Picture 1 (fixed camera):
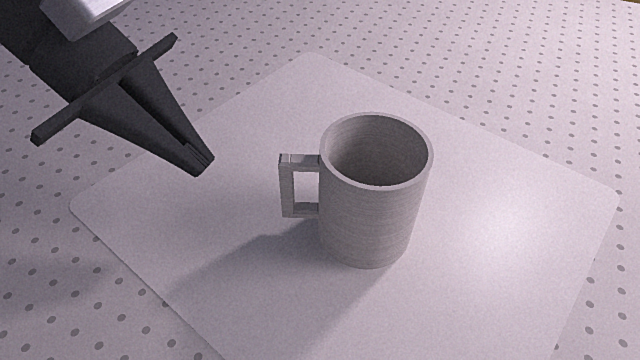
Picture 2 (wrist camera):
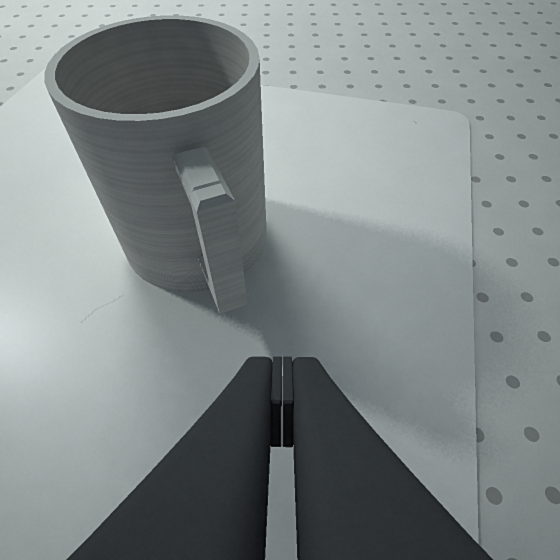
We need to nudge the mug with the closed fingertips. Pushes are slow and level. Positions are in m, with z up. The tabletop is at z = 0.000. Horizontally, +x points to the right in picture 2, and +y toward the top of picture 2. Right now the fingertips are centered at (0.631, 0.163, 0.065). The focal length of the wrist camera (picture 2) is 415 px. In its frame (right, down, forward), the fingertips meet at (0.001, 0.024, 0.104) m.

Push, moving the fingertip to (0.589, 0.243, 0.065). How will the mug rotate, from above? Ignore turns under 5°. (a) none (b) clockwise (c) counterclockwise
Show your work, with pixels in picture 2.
The push goes from (282, 375) to (167, 169).
In picture 2, it goes mostly up.
The center of mass is at (186, 184). Projected to the push's height, it's at (174, 133).
The push's line passes left of the center of mass.
Pushing up, left of the center of mass, turns it clockwise.
Answer: b

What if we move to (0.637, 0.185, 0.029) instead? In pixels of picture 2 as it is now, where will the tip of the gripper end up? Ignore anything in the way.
(299, 357)

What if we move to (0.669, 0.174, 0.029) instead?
(393, 386)

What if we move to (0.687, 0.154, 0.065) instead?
(517, 408)

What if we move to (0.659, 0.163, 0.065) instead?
(395, 375)
